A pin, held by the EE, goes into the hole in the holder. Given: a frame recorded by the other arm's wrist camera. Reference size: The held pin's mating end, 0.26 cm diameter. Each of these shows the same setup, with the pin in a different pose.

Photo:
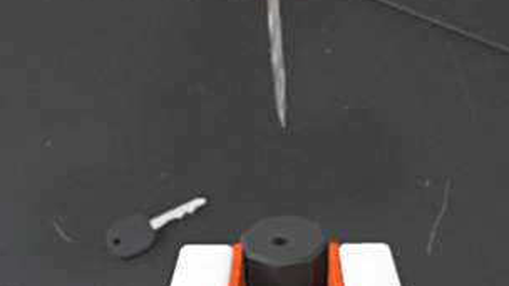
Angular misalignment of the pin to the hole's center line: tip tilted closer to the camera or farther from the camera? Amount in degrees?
closer, 8°
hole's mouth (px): (280, 240)
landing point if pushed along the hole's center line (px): (287, 239)
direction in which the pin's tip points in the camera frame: [0.05, 0.89, 0.46]

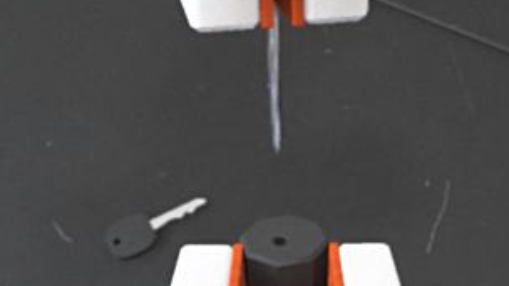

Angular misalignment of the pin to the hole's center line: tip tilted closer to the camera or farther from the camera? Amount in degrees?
0°
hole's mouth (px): (280, 240)
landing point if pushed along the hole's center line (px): (280, 240)
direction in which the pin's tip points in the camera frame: [-0.01, 0.82, 0.58]

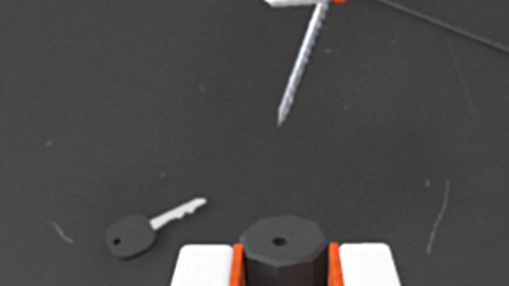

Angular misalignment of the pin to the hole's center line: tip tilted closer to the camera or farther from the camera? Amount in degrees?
closer, 3°
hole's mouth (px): (280, 240)
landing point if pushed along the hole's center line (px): (282, 236)
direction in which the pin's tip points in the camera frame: [-0.37, 0.80, 0.47]

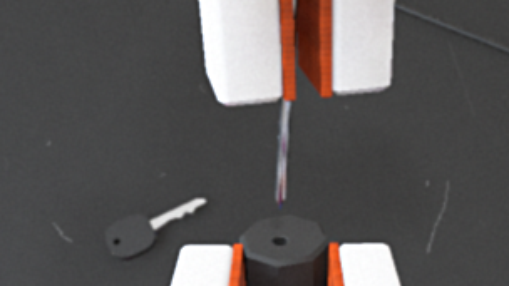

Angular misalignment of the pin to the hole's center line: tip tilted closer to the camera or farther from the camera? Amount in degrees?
closer, 1°
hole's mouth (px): (280, 240)
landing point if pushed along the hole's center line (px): (280, 241)
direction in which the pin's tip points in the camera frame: [-0.10, 0.82, 0.56]

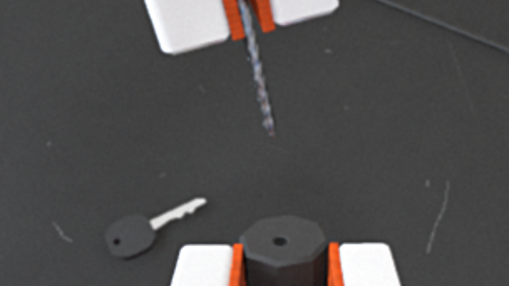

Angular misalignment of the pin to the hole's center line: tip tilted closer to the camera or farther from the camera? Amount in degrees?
farther, 10°
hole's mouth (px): (280, 240)
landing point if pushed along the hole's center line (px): (277, 233)
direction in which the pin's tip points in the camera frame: [0.13, 0.68, 0.72]

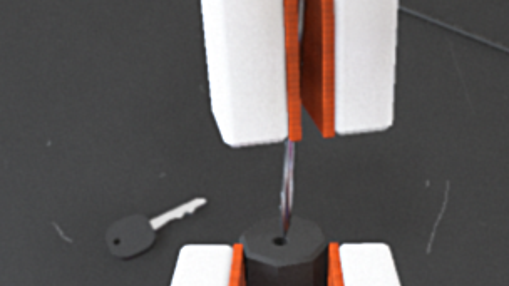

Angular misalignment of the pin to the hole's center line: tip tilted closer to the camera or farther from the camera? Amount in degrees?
farther, 3°
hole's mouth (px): (280, 240)
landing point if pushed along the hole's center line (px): (284, 245)
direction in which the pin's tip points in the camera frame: [-0.10, 0.78, 0.61]

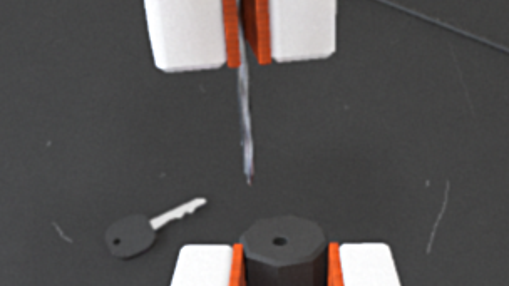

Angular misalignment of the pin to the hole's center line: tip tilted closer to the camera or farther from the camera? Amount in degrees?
0°
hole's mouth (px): (280, 240)
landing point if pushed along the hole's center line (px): (254, 250)
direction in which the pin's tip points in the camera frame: [-0.01, 0.81, 0.58]

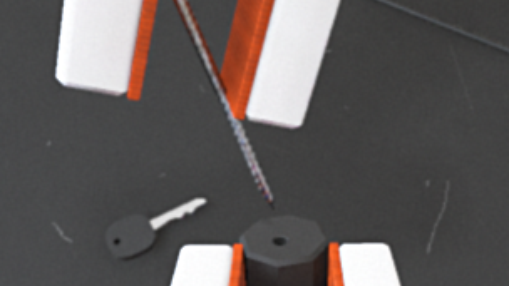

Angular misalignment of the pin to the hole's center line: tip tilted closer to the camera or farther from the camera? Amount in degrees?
farther, 3°
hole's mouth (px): (280, 240)
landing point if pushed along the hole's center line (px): (274, 233)
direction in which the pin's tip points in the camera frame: [0.29, 0.73, 0.62]
